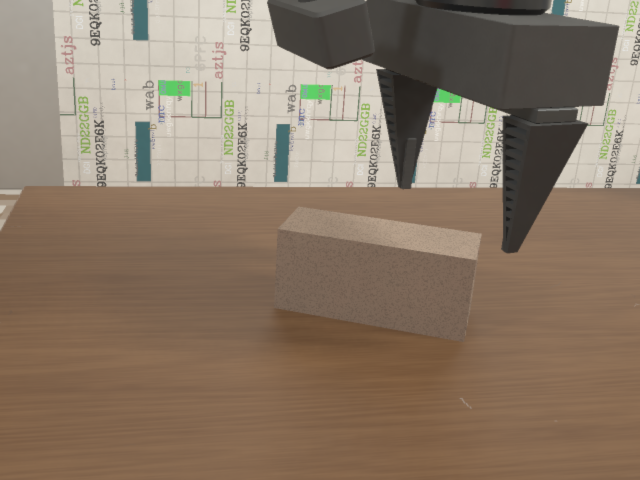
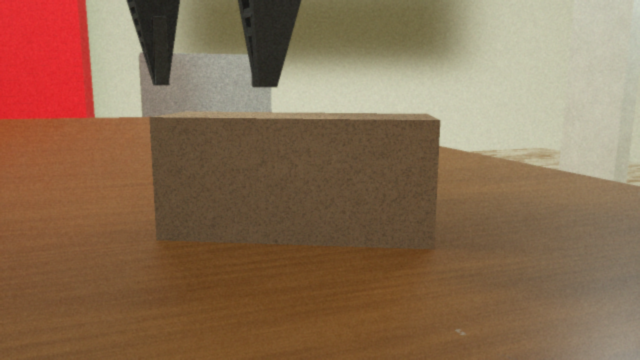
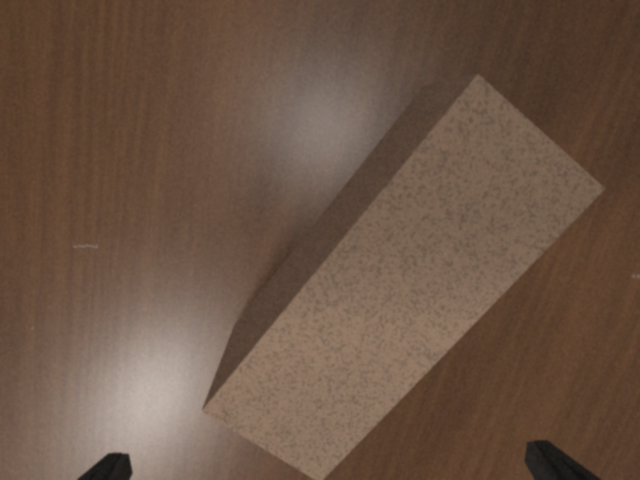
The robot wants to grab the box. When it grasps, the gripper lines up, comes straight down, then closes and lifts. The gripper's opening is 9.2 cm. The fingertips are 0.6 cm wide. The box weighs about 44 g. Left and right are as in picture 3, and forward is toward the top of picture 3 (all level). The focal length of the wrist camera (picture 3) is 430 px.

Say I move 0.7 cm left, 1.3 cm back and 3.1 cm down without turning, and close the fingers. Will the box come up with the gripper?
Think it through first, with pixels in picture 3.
Open fingertips: [155, 418] and [450, 409]
Their height above the table: 2.5 cm
Way in: clear.
The fingers overlap it by 2.0 cm from their tips.
They meet a corner or a slope.
That's too steep for friction to hold.
Answer: No

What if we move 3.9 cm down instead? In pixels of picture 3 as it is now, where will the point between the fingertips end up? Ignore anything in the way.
[325, 363]
